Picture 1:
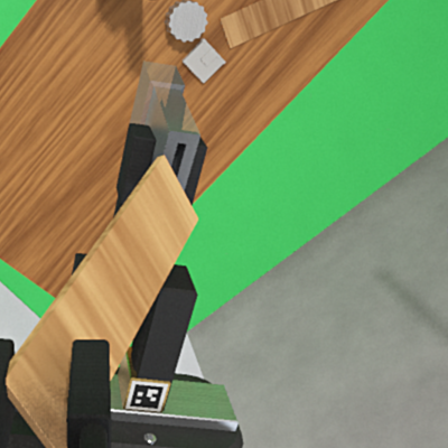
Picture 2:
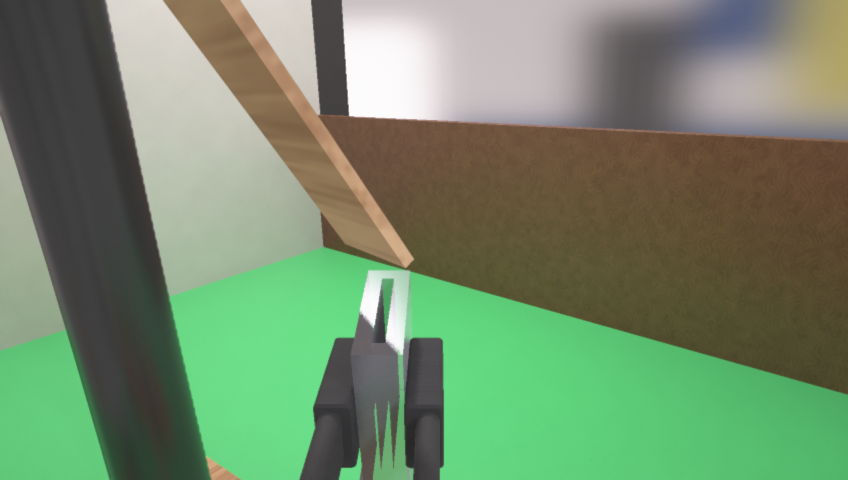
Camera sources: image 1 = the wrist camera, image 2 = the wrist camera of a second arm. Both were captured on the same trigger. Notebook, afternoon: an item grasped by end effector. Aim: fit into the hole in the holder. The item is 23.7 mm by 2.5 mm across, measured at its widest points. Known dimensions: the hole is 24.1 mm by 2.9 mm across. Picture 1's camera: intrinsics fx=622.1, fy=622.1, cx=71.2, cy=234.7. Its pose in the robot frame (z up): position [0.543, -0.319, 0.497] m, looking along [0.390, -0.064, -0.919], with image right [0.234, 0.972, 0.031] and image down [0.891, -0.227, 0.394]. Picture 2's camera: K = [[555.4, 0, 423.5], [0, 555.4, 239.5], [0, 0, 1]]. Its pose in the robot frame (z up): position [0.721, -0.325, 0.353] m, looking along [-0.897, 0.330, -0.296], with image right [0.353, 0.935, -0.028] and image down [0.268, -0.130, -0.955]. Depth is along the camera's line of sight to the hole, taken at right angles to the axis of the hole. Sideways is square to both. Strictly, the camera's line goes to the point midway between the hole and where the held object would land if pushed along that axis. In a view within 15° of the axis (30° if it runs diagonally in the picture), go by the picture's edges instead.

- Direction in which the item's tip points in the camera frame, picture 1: [0.44, -0.56, 0.70]
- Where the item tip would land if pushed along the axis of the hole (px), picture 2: [380, 300]
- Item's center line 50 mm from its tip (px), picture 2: [224, 36]

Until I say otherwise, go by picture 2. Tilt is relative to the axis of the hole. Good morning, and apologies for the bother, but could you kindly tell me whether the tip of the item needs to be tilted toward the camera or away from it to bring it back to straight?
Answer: Toward

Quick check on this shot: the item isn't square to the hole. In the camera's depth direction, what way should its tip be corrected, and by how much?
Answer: Toward the camera, 6°
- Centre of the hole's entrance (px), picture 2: [383, 308]

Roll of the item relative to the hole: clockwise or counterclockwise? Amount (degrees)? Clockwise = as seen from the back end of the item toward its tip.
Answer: Counterclockwise, 42 degrees

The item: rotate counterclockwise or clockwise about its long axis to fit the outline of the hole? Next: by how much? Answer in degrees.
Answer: Clockwise, 42 degrees
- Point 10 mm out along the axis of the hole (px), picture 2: [381, 268]
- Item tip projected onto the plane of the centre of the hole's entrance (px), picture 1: [172, 169]
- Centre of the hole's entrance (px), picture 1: [172, 176]
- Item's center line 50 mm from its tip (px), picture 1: [114, 289]
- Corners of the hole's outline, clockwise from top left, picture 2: [382, 278], [394, 278], [385, 343], [371, 343]
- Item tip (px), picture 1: [178, 188]
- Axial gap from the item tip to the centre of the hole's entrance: 12.5 mm

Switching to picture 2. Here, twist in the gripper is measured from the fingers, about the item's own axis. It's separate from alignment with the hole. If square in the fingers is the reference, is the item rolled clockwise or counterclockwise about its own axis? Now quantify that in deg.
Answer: Counterclockwise, 32 degrees

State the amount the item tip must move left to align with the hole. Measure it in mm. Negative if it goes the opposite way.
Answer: -0.6

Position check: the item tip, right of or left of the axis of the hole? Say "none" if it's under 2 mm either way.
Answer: none

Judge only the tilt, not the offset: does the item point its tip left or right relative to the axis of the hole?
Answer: Right

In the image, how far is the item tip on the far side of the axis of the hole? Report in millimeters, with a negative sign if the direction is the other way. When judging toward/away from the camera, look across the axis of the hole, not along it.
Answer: 2.8
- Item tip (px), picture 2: [377, 251]
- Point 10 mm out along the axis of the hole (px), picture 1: [177, 192]
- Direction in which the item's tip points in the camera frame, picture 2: [0.46, 0.71, 0.53]
